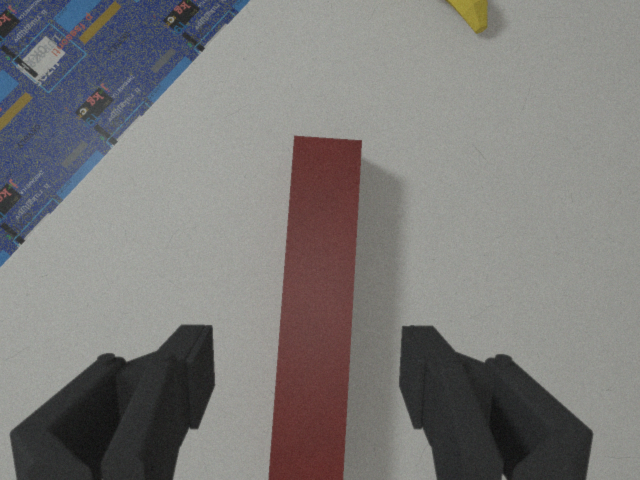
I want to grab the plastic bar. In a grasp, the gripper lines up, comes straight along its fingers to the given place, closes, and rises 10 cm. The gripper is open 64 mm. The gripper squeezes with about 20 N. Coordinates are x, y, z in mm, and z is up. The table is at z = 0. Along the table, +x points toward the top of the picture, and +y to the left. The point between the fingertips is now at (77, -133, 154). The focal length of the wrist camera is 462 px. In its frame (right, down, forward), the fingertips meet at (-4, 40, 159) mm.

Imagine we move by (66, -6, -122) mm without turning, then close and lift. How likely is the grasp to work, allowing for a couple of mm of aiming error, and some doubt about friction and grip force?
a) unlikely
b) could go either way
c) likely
b

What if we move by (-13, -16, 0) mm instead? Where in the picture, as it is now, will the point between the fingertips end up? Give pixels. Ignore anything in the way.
(353, 394)

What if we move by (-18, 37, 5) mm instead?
(194, 412)

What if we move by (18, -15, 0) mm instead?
(350, 301)

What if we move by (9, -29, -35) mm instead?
(376, 324)

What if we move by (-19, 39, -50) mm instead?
(220, 384)

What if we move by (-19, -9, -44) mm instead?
(328, 386)

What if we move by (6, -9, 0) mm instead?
(333, 339)
